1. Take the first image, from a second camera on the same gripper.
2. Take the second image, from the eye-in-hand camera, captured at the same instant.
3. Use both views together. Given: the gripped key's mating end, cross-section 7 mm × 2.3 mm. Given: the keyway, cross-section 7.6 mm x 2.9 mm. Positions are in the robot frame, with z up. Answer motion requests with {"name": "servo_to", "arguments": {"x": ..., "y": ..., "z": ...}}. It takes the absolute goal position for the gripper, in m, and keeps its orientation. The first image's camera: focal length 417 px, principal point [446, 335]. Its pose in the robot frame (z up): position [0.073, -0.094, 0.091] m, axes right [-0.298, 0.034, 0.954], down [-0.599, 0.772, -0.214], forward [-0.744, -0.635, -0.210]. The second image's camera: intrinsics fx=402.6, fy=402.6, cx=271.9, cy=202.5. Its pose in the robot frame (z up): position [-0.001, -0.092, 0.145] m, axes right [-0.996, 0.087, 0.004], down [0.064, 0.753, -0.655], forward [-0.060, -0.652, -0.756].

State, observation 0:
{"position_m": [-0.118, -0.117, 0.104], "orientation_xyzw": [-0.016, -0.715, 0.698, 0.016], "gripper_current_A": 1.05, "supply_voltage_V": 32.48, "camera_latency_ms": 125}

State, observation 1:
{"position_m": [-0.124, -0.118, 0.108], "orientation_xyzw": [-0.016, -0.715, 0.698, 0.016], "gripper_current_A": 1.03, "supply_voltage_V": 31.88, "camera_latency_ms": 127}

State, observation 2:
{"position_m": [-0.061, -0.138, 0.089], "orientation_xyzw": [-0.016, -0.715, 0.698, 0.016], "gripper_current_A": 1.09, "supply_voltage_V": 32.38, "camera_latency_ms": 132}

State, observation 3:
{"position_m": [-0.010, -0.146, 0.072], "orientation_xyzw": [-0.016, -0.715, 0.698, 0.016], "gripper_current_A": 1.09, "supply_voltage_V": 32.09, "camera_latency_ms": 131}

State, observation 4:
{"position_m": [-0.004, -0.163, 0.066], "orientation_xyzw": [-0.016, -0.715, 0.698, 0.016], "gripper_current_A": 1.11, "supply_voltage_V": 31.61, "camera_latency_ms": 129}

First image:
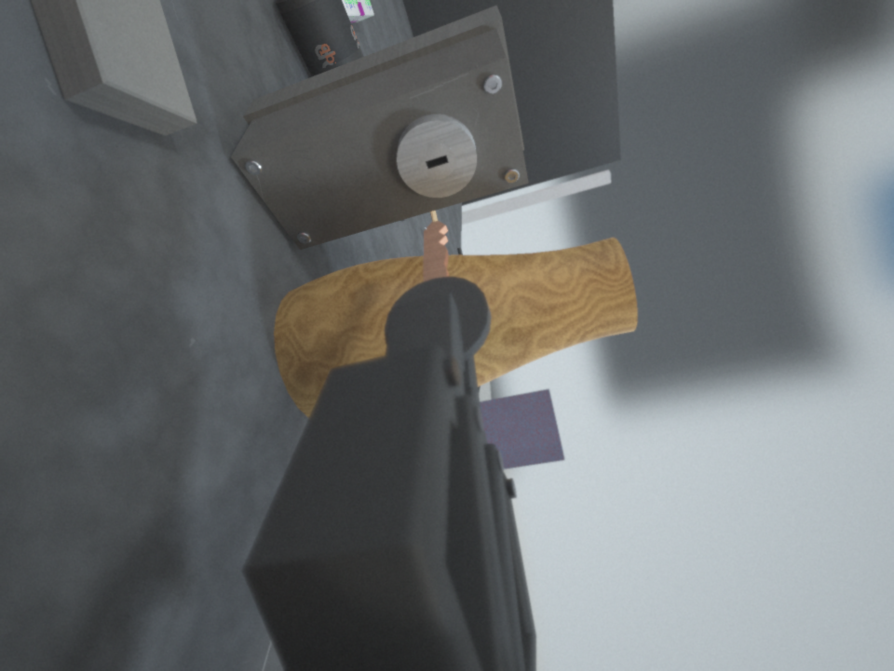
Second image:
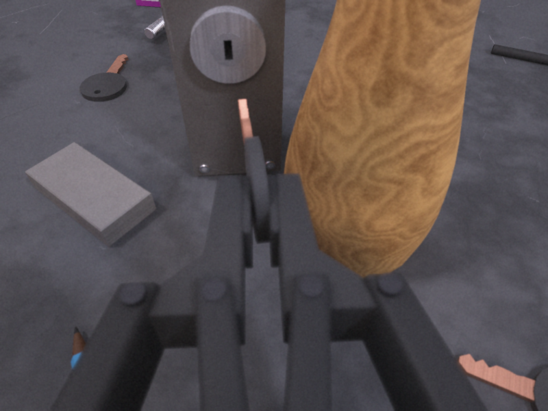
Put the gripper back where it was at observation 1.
{"name": "servo_to", "arguments": {"x": -0.124, "y": -0.118, "z": 0.108}}
